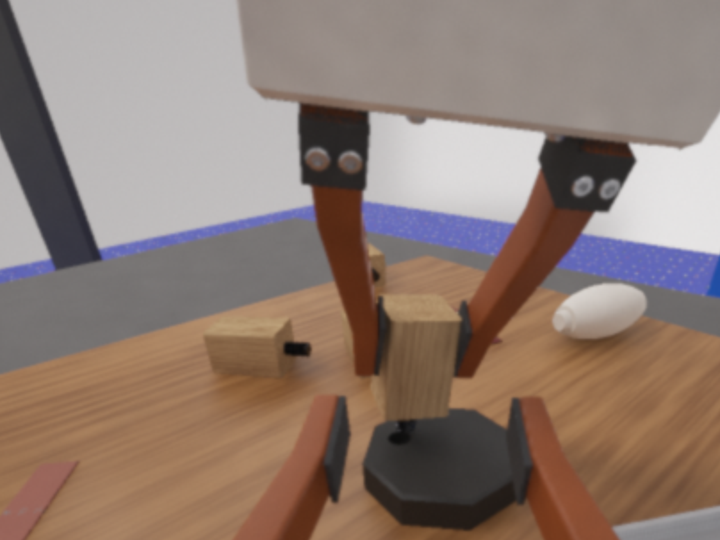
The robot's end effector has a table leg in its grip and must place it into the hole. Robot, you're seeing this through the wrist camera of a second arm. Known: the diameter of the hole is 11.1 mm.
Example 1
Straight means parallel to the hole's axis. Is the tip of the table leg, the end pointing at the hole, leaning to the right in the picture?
No

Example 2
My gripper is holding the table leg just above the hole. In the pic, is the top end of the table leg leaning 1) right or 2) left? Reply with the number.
1

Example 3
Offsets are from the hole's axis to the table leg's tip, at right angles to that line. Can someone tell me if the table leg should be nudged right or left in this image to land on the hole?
It should be nudged left.

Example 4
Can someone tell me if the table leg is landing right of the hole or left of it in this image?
It's landing right of it.

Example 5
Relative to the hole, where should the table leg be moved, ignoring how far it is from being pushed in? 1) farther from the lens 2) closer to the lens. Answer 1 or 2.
2

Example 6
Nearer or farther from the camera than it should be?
farther
